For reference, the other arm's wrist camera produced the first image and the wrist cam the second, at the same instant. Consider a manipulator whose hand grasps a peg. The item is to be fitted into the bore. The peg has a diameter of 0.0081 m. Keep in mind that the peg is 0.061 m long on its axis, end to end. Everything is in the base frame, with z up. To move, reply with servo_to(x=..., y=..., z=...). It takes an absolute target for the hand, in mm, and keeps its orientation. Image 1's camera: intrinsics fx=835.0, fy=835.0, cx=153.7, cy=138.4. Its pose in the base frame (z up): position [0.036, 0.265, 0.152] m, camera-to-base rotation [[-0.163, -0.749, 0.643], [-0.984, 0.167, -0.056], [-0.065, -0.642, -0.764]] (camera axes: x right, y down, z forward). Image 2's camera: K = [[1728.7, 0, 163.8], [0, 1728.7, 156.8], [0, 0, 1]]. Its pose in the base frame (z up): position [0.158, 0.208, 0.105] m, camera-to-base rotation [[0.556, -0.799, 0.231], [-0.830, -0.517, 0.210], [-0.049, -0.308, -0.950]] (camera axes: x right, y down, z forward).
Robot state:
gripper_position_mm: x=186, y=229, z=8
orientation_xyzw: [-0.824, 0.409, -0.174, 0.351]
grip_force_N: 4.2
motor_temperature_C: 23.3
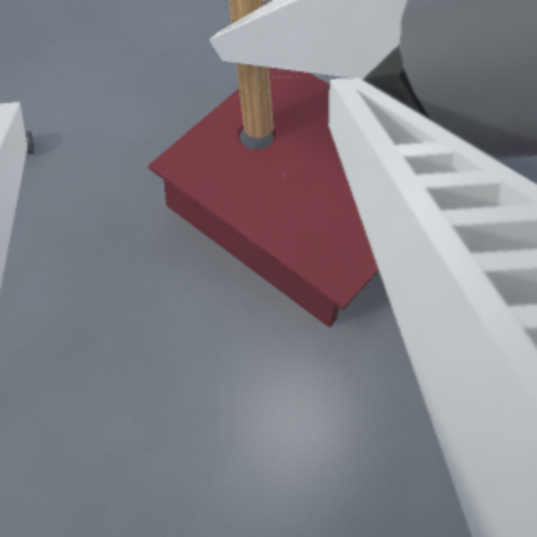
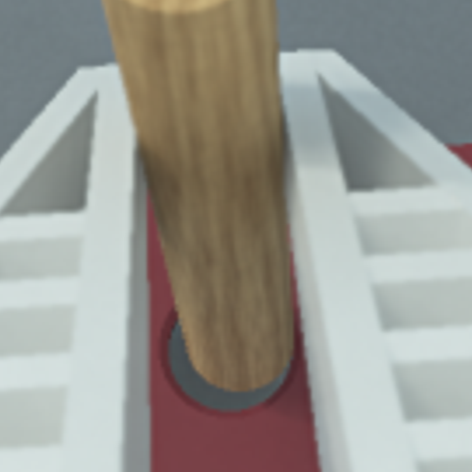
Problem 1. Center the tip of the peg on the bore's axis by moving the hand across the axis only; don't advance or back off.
servo_to(x=186, y=230, z=8)
